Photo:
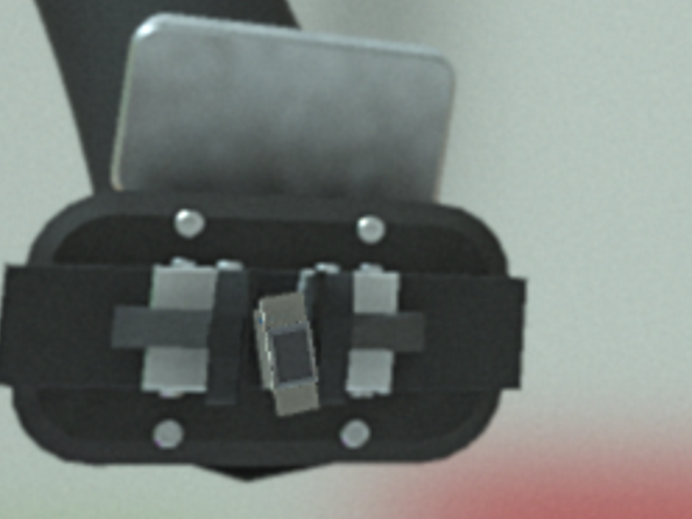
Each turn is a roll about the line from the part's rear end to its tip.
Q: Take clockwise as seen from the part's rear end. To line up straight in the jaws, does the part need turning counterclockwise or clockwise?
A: counterclockwise
